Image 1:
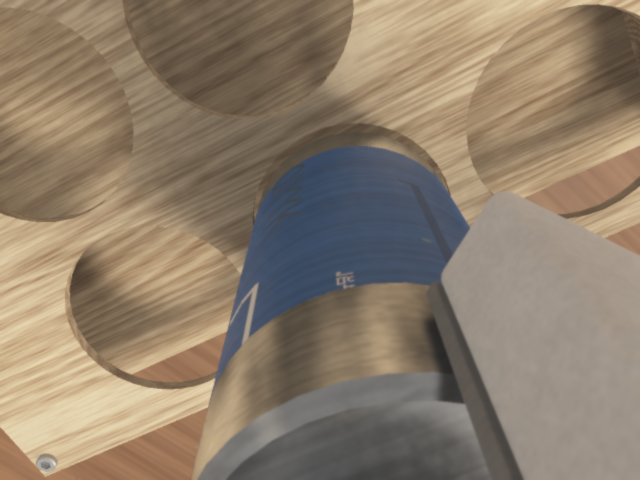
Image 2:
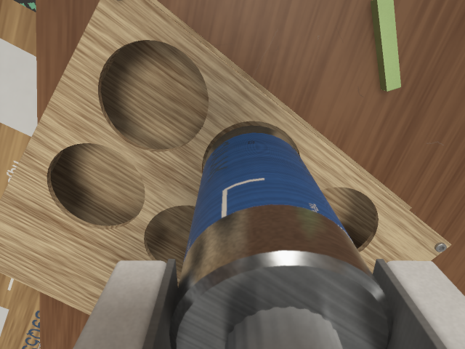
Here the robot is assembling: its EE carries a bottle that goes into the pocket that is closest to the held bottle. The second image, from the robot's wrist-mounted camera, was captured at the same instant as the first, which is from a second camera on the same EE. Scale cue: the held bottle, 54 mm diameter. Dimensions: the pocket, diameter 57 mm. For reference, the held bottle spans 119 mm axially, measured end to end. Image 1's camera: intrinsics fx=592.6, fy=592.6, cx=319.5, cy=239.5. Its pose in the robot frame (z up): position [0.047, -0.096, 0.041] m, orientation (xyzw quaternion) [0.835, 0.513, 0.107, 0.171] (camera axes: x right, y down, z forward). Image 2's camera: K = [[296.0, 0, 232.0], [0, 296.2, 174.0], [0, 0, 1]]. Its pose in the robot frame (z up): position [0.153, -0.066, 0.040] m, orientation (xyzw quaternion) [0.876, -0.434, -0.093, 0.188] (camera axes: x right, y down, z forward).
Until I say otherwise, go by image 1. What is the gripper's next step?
It's lined up and straight, so push it straight in.
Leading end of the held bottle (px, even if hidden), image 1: (353, 224)
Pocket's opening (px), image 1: (352, 222)
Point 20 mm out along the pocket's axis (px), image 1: (356, 251)
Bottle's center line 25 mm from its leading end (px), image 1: (358, 263)
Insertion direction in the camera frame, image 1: [0.00, -0.39, 0.92]
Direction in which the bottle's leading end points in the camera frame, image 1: [-0.01, -0.40, 0.91]
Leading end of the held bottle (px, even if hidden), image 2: (251, 171)
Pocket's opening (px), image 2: (251, 169)
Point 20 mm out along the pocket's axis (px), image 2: (253, 185)
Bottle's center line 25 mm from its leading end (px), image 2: (255, 191)
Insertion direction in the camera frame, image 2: [0.00, -0.41, 0.91]
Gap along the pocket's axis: 0.17 cm
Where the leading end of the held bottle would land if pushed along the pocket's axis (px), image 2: (251, 169)
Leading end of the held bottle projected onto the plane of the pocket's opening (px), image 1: (352, 222)
